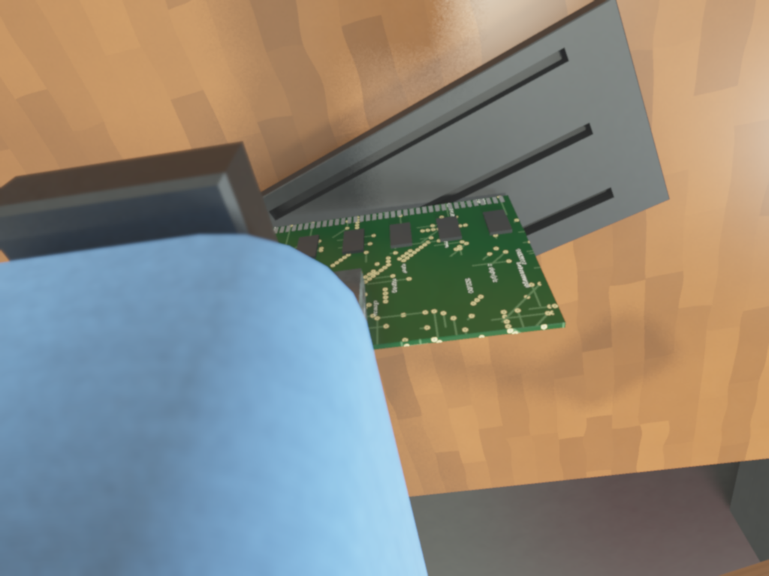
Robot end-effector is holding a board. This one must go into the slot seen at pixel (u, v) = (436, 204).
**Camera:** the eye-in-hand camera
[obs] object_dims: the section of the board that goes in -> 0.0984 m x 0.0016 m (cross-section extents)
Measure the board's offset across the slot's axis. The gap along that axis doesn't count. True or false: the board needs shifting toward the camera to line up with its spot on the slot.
True
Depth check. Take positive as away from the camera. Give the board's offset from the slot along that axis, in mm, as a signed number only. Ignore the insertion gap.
+5.0
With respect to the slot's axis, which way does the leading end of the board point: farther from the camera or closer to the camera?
Closer
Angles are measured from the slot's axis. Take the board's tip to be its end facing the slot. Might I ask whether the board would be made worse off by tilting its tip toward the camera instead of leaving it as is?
Yes
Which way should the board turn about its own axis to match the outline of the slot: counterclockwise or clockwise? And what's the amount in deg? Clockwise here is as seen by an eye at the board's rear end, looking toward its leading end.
21° counterclockwise
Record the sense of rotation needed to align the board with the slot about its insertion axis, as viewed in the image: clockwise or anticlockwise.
anticlockwise
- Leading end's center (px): (353, 218)
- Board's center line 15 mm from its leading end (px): (351, 244)
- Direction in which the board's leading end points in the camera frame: [-0.02, -0.63, 0.78]
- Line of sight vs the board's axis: 31°
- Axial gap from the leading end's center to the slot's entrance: 5.1 mm
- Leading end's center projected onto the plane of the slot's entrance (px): (355, 211)
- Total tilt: 7°
